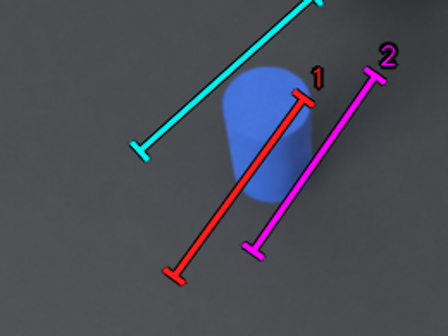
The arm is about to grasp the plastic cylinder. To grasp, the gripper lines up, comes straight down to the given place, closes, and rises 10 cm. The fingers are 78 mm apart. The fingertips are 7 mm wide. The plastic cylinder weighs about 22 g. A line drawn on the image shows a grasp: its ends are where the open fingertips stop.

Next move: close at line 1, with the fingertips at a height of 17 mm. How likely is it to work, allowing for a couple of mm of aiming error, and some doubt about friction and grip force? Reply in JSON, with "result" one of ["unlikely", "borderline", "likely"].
{"result": "likely"}
